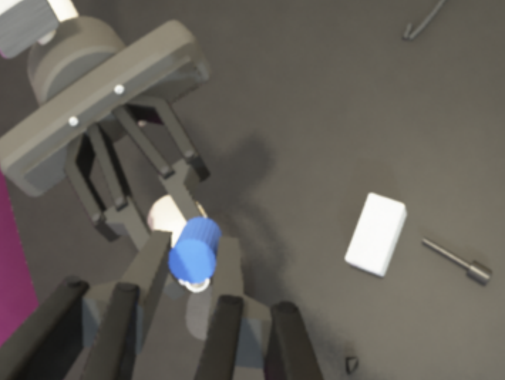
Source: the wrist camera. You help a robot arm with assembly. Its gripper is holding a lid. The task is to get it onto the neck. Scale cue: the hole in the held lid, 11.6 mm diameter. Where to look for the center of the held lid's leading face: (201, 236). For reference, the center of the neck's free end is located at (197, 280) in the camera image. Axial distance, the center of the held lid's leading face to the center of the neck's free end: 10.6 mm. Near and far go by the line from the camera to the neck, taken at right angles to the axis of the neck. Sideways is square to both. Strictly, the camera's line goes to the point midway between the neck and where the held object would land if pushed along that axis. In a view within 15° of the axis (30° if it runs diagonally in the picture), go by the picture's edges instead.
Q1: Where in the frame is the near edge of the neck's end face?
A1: (193, 270)

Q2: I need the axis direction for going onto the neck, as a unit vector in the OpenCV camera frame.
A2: [-0.17, -0.29, 0.94]

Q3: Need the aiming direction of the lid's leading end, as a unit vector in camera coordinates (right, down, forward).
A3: [0.08, -0.31, 0.95]

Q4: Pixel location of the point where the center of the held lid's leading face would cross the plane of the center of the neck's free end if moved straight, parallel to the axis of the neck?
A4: (197, 229)

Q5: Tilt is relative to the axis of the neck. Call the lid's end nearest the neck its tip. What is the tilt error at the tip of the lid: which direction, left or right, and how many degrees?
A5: Right, 14°

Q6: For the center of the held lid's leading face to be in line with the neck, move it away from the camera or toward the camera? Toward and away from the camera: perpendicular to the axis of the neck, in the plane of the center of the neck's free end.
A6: Away

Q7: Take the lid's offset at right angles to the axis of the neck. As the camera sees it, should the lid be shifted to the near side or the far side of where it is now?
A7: the far side
